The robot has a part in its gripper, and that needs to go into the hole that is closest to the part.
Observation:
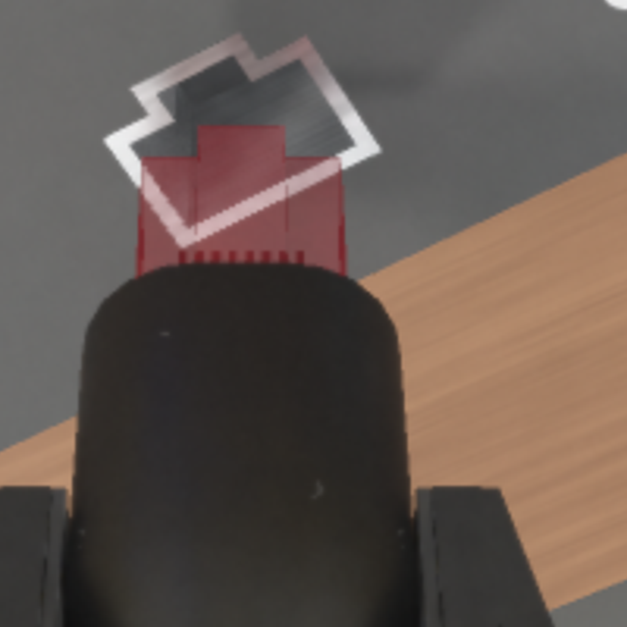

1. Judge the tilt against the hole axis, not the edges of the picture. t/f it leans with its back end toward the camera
false

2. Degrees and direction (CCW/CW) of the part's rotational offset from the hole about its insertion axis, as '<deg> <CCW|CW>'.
31 CW
